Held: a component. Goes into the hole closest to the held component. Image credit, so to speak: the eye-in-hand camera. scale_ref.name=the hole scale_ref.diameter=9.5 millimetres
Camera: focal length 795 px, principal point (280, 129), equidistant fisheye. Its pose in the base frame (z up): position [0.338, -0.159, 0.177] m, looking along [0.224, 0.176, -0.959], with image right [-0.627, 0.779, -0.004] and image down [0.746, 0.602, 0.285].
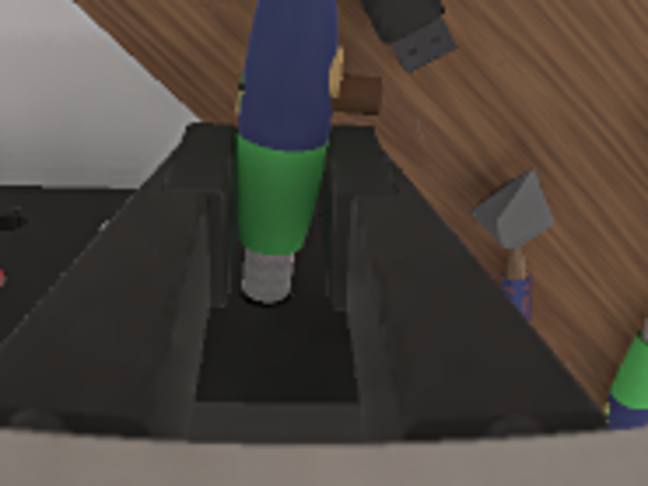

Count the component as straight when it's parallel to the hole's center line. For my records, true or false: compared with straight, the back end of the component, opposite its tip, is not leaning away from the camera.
True
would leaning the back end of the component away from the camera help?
yes
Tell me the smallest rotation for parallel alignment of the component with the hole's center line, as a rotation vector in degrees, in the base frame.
[3, -4, 5]
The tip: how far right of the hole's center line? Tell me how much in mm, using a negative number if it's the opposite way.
-0.1
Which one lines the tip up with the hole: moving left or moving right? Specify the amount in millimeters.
0.1 mm right
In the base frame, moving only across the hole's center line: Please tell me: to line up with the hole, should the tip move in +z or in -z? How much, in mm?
0.3 mm -z
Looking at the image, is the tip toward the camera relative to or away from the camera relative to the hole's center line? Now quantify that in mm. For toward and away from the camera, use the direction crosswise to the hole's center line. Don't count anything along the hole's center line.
0.3 mm toward
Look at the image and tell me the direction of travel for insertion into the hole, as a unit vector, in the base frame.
[0.79, 0.62, 0.00]
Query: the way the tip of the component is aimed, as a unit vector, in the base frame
[0.84, 0.54, -0.09]
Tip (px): (265, 289)
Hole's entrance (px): (266, 294)
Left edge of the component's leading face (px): (243, 287)
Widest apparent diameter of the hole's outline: 51 px
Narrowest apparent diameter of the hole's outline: 24 px
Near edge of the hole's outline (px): (266, 307)
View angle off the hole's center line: 62°
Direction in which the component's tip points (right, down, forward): [-0.10, 0.92, 0.37]
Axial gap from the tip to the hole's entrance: 1.3 mm
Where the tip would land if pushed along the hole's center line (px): (265, 295)
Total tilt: 7°
